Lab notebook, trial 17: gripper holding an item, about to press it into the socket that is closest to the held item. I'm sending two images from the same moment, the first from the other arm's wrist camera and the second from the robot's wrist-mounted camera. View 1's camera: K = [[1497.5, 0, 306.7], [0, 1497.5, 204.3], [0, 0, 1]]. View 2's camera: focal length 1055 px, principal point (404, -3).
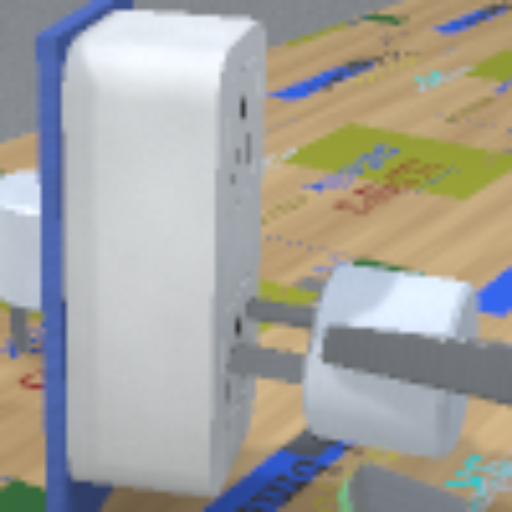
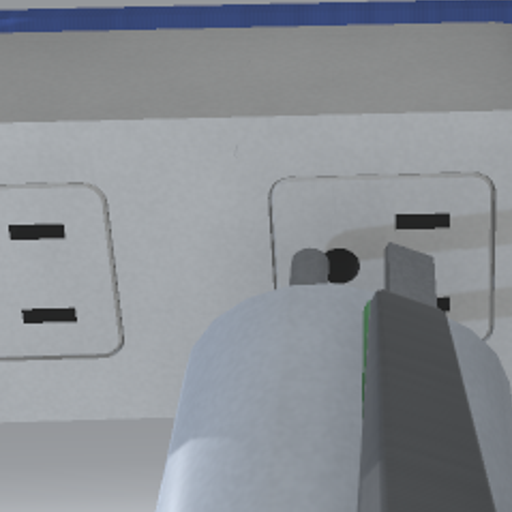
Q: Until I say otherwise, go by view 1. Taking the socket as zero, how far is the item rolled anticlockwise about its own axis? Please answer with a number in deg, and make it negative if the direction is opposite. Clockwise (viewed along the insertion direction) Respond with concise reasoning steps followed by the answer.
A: Across its tip, its midline runs from (237, 372) to (250, 297)
Matched to the socket, that would run from (243, 369) to (244, 300)
So it's rolled about 25° clockwise
Answer: -25

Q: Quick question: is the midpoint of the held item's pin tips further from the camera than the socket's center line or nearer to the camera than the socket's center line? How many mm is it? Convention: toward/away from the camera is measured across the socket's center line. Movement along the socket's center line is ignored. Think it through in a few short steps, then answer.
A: View 1: tip at (243, 335), socket at (237, 351)
View 2: tip at (352, 273), socket at (384, 264)
Let g be the gap along the axis, d the offset away from view 1's camera, and s the offset downward in view 1
s ≈ -3.6 mm
In view 1 it looks 1.0 mm out along the axis: 0.98 g + 0.19 d = 1.0
In view 2 it looks 1.0 mm out along the axis: 0.55 g - 0.75 d + 0.35 s = 1.0
Solving: g = 1.4 mm, d = -2.0 mm
Answer: Nearer, 2.0 mm

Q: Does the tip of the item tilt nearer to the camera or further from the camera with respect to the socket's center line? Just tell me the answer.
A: Further

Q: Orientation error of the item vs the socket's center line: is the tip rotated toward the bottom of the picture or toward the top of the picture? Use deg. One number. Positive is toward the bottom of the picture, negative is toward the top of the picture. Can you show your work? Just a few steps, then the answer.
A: Tip at (243, 335)
10 mm back along its center line: (287, 342)
If it were straight, that would be at (289, 340)
The difference has a component of 2.4 px toward the bottom of the picture
At about 4.66 px/mm, that's 2.4 / 4.66 = 0.5 mm
Its tail end leans asin(0.5 / 10) = 3° that way, so its tip points toward the top of the picture
Answer: -3
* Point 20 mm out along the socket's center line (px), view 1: (327, 361)
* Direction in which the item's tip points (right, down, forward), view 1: [-0.95, -0.13, 0.29]
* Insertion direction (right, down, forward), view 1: [-0.98, -0.10, 0.16]
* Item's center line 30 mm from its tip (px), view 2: (346, 473)
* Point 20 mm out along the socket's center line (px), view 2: (385, 366)
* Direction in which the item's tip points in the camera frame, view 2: [-0.02, -0.46, 0.89]
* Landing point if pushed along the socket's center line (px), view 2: (352, 267)
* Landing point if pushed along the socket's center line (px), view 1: (237, 334)

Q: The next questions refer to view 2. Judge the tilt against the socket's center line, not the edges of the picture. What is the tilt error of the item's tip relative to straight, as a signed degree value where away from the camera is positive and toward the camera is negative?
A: -8°
